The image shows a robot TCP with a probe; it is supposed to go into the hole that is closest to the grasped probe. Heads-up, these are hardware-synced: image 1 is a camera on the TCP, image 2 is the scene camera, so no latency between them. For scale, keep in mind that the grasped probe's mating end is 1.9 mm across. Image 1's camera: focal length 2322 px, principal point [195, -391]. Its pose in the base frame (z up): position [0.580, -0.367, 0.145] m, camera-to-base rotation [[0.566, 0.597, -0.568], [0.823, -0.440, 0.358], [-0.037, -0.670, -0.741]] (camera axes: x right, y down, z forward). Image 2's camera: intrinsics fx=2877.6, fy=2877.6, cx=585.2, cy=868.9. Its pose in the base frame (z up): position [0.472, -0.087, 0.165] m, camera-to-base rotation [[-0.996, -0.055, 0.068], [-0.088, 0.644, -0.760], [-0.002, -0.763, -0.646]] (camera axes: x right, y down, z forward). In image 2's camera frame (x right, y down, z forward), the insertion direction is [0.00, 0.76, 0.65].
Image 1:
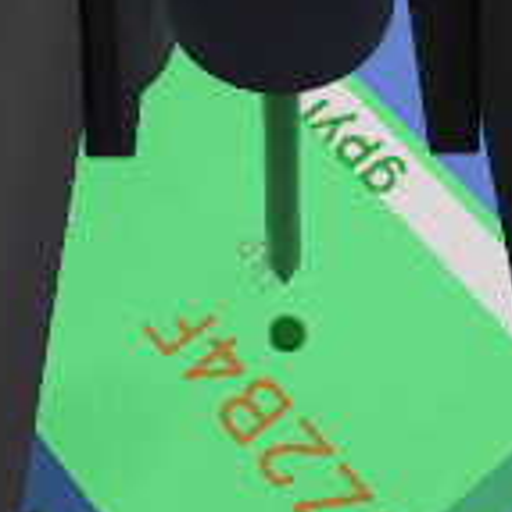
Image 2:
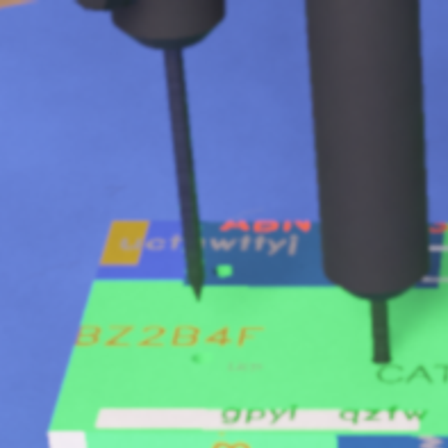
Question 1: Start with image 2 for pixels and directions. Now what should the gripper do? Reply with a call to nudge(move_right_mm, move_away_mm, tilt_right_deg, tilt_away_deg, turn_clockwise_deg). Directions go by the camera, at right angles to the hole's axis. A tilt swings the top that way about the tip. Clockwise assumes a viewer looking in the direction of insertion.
nudge(-0.1, 0.0, 0, 0, 0)
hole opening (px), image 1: [287, 333]
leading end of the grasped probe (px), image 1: [284, 282]
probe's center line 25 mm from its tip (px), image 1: [279, 44]
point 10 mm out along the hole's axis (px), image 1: [285, 252]
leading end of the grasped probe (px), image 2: [198, 302]
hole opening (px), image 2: [202, 358]
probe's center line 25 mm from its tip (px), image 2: [173, 60]
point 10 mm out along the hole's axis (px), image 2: [193, 267]
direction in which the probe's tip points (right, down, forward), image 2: [0.01, 0.76, 0.64]
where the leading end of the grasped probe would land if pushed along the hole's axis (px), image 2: [204, 358]
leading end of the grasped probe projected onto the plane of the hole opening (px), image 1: [285, 332]
